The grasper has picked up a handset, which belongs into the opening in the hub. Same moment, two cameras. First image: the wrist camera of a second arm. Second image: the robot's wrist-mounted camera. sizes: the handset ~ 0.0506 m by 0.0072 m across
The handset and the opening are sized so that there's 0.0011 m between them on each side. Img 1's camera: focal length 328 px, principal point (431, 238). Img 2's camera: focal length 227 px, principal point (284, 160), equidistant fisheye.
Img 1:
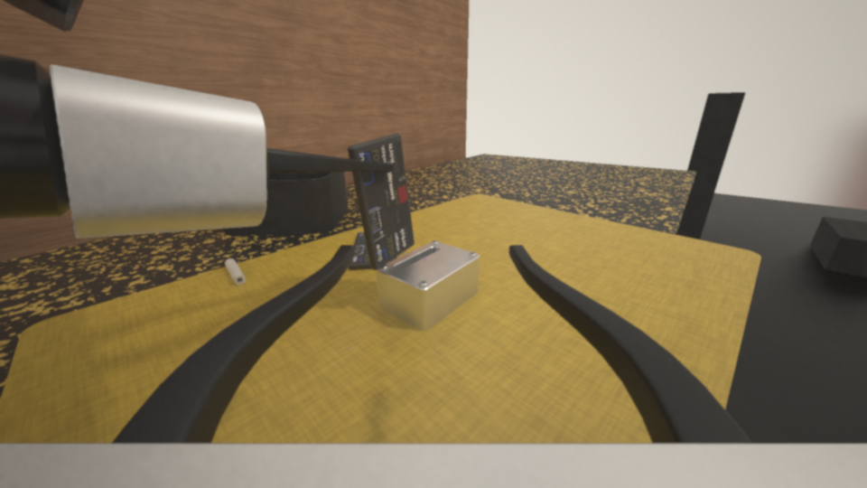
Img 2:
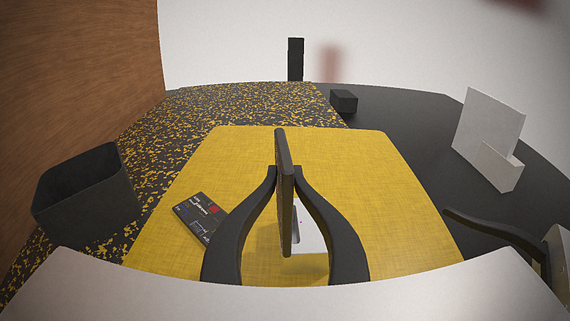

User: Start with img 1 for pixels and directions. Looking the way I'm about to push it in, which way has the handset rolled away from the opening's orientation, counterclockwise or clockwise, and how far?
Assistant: Counterclockwise, 4°.
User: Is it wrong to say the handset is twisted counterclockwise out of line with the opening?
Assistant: No
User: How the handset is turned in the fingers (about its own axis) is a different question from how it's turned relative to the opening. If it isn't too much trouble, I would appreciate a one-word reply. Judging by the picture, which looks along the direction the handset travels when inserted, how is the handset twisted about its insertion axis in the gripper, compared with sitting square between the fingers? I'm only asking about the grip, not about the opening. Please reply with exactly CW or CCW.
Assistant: CCW
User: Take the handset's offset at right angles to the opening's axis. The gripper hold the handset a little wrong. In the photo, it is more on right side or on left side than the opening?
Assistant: Left side
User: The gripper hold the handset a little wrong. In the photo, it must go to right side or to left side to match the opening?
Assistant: Right side
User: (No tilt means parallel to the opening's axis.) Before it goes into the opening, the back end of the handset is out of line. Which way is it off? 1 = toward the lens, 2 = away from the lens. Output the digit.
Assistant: 1
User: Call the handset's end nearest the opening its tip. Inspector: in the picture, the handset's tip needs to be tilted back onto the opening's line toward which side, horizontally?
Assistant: Left
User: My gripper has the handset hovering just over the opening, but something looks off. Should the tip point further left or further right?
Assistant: Further left.
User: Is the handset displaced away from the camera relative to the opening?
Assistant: No
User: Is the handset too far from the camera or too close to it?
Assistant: Too close to the camera, by 5.8 mm.
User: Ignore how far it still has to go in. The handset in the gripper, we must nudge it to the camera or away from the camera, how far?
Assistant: Away from the camera, 5.8 mm.
